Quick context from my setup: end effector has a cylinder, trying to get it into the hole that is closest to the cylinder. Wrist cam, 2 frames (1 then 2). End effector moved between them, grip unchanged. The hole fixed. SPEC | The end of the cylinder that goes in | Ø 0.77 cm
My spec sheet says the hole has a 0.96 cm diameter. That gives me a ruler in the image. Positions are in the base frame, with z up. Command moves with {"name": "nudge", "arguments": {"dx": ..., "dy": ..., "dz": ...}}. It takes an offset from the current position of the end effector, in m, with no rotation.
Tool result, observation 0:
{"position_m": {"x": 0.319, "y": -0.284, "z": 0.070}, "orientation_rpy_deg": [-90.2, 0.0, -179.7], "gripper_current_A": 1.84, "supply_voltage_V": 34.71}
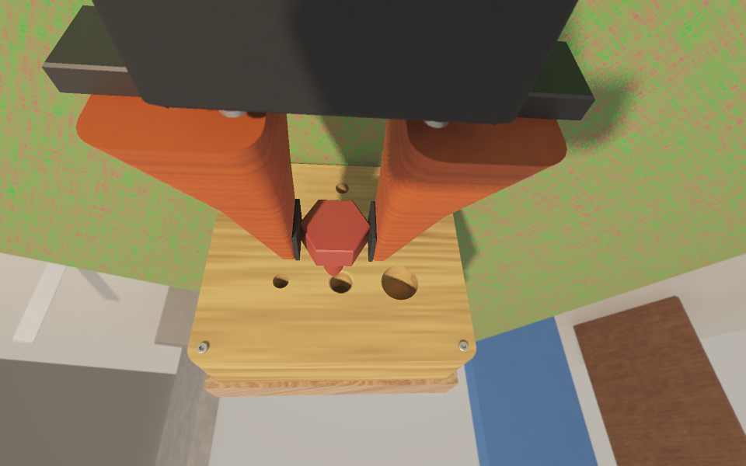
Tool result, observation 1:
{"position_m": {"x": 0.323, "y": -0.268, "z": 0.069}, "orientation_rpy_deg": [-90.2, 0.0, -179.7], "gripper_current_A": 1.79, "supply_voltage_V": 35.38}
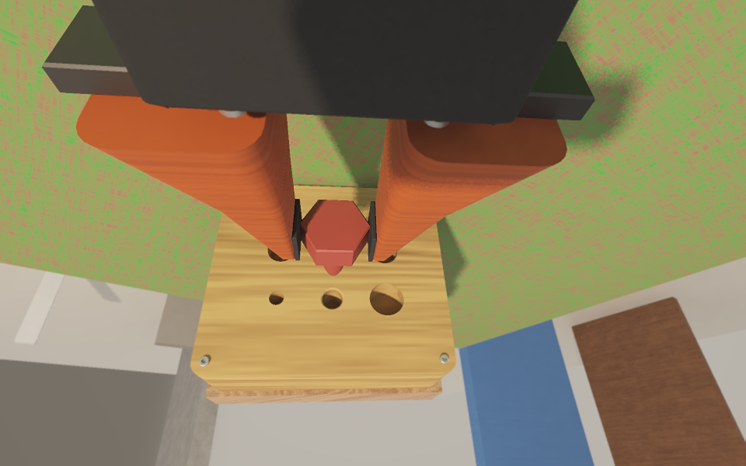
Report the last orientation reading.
[-90.2, 0.0, -179.7]
